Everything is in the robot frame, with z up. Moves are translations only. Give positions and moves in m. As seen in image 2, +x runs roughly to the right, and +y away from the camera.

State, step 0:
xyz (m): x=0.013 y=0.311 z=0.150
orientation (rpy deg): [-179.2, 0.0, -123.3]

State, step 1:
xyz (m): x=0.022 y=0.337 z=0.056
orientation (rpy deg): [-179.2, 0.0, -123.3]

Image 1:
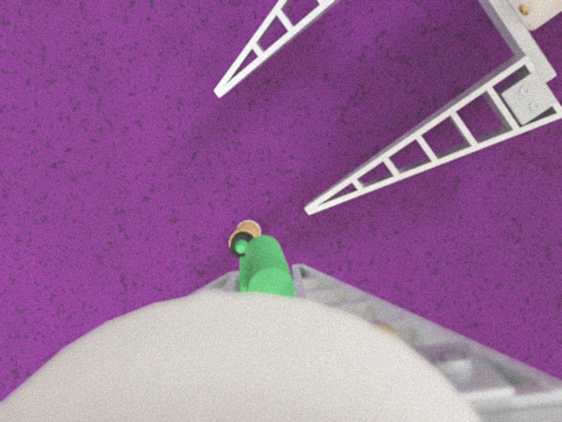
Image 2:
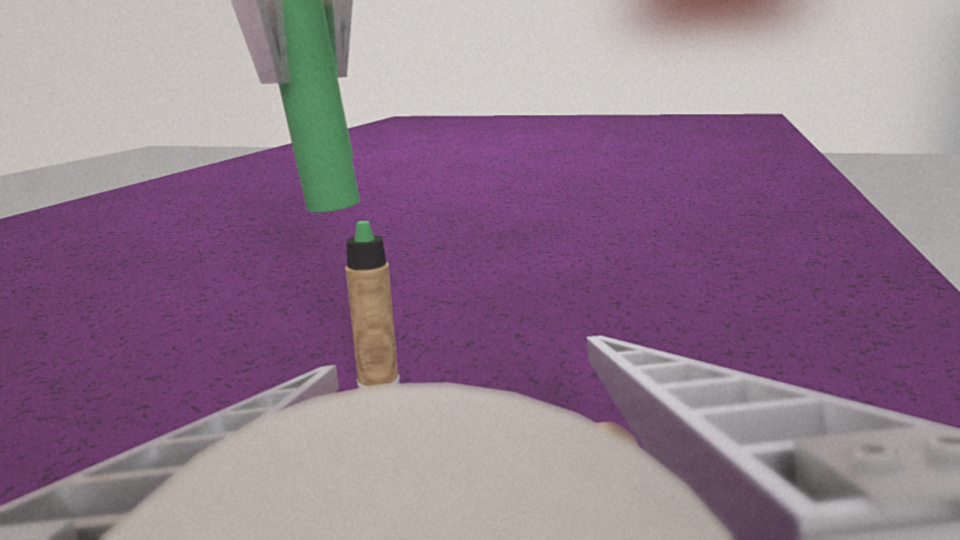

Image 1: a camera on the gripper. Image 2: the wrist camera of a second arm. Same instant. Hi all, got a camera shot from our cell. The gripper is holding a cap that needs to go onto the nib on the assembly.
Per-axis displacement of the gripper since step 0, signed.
x=0.009 y=0.026 z=-0.094

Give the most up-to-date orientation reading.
[-179.2, 0.0, -123.3]

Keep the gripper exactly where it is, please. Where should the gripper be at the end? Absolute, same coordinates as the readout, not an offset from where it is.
x=0.022 y=0.337 z=0.056
